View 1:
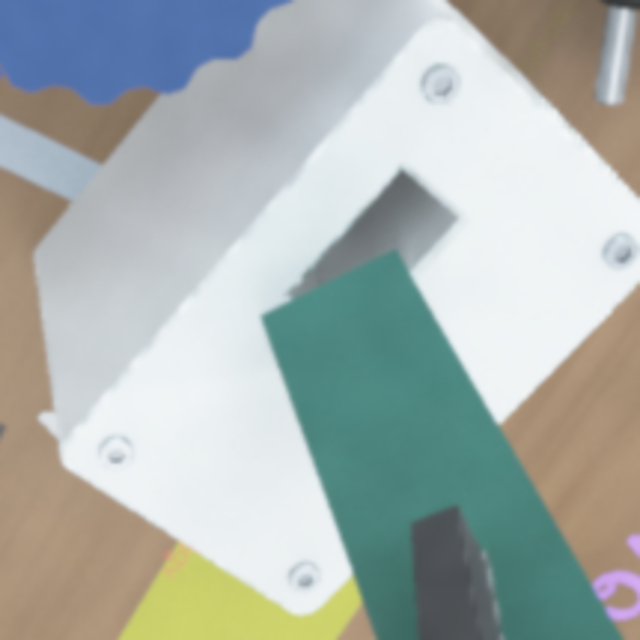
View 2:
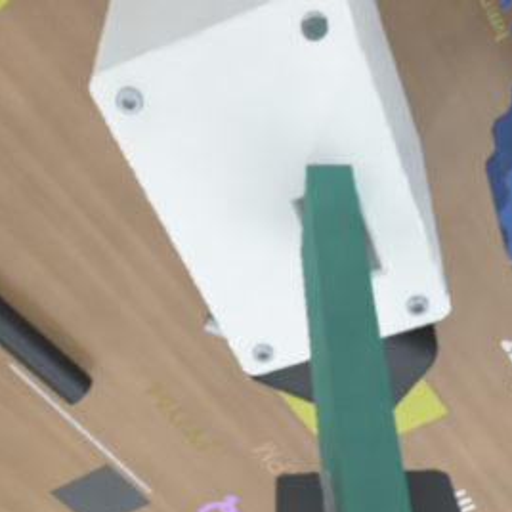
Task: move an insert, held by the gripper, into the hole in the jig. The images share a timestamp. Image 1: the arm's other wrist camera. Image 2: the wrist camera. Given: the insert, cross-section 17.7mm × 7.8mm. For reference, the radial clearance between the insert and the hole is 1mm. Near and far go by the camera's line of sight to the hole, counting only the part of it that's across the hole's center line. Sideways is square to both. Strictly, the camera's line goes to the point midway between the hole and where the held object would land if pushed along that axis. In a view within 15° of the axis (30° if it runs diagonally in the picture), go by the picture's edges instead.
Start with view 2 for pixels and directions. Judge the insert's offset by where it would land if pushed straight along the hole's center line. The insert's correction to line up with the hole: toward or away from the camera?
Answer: Away
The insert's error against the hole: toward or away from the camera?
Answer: Toward
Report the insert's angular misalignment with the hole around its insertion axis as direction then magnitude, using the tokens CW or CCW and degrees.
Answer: CW 24
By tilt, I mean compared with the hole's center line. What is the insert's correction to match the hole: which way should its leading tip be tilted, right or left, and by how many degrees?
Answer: Right, 2 degrees
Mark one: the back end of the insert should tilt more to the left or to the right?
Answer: left
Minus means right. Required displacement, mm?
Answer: -2 mm
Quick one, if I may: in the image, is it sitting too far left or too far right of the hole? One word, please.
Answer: left
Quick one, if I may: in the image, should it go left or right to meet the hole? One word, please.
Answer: right
